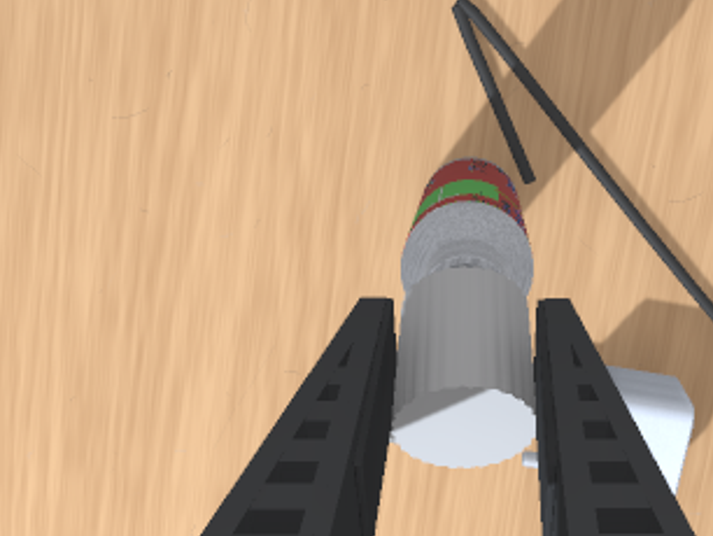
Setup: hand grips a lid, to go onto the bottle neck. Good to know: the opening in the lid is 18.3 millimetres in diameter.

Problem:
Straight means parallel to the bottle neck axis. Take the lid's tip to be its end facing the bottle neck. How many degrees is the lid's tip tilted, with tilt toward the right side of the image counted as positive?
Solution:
-2°

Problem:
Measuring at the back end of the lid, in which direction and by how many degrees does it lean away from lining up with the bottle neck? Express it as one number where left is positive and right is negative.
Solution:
-2°

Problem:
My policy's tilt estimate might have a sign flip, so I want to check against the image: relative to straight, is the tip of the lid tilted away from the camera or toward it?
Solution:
The tip is tilted toward the camera.

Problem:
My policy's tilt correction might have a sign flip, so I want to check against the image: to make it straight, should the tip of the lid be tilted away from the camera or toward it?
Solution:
The tip should be tilted away from the camera.

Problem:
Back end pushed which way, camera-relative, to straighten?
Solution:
Toward the camera.
